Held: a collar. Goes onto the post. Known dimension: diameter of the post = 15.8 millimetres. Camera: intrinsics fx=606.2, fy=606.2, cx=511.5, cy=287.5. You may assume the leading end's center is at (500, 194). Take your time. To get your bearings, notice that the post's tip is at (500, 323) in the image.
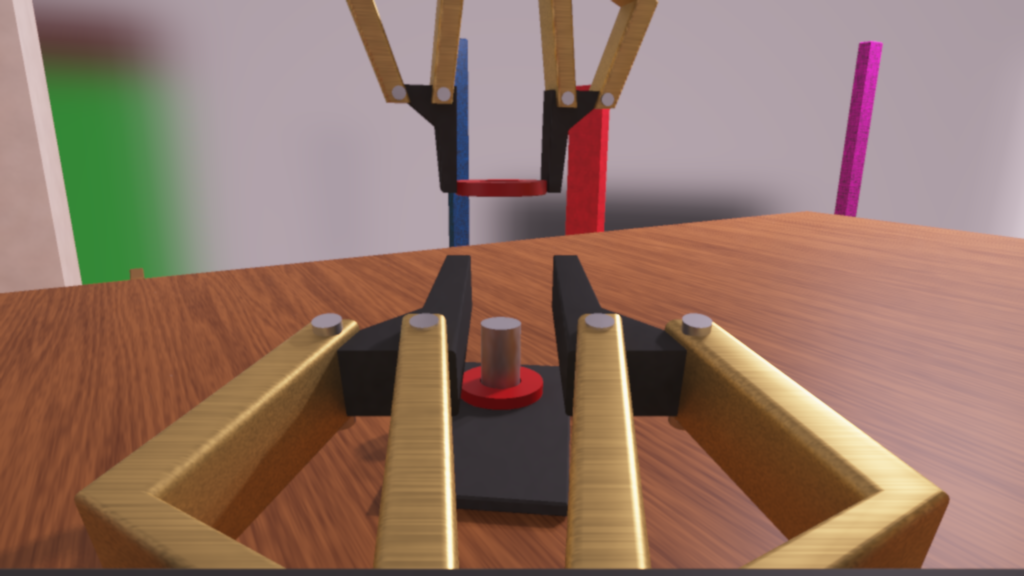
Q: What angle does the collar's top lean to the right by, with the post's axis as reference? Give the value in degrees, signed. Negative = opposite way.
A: -1
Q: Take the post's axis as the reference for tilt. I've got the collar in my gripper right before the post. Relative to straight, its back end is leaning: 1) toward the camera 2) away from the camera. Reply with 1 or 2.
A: 2
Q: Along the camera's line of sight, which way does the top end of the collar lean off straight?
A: Away from the camera
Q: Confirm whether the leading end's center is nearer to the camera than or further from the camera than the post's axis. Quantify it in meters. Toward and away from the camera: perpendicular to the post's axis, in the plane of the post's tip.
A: further, 0.0015 m
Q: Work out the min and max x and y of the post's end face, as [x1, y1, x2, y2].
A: [481, 317, 520, 329]
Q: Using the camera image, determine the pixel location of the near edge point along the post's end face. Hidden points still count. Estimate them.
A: (500, 329)
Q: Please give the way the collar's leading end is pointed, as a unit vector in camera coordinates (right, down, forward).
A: [0.00, 0.98, 0.21]
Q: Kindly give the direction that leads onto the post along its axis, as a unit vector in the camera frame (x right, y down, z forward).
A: [-0.01, 0.97, 0.25]
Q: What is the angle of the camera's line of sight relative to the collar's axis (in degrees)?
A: 87 degrees
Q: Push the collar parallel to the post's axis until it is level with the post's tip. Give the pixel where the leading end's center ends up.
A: (500, 321)
